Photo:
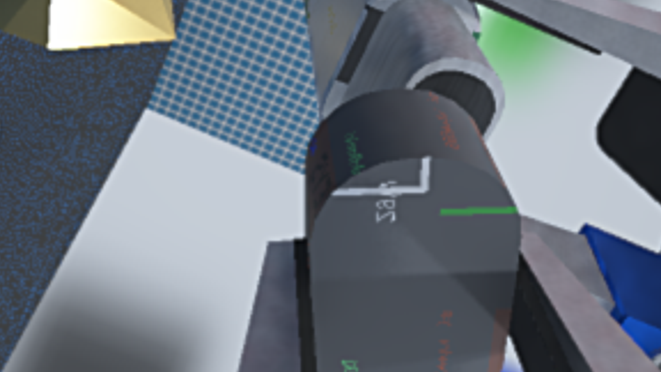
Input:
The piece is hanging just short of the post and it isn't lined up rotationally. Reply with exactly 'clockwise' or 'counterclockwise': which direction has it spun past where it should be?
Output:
counterclockwise
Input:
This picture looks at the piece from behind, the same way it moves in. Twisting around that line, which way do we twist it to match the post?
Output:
Clockwise.
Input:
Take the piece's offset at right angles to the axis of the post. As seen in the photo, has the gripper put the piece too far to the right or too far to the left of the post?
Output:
It has put it too far to the left.
